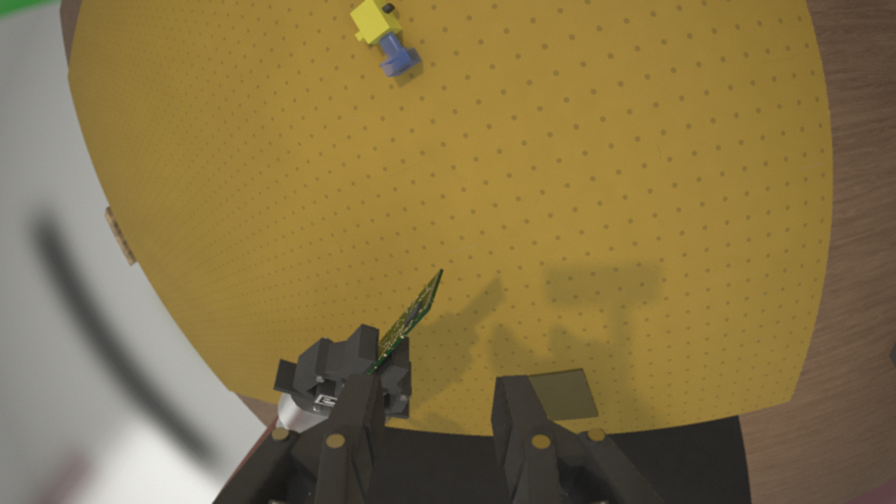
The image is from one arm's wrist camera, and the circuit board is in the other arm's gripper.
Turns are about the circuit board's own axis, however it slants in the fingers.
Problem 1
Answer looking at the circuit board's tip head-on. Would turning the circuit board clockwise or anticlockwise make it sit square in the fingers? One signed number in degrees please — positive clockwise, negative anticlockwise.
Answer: -17

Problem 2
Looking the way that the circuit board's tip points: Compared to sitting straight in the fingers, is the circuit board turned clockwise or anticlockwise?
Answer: Anticlockwise
